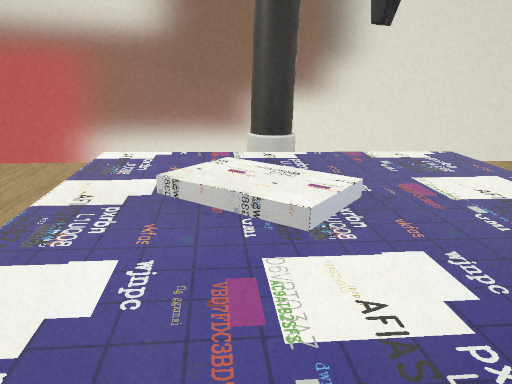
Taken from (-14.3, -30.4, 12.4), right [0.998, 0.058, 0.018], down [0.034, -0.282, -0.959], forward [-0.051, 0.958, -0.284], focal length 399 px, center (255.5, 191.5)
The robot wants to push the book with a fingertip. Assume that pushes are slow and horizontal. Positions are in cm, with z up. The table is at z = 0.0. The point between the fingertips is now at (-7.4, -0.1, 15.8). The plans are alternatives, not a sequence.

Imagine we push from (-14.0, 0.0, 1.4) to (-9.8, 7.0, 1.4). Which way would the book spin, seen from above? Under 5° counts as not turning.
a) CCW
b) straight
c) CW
a

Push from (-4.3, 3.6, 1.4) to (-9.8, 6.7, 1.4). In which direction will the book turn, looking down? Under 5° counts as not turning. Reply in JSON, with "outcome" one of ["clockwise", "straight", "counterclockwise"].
{"outcome": "straight"}

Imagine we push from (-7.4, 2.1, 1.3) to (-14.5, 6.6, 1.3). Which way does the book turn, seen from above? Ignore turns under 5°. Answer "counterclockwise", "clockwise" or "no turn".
clockwise
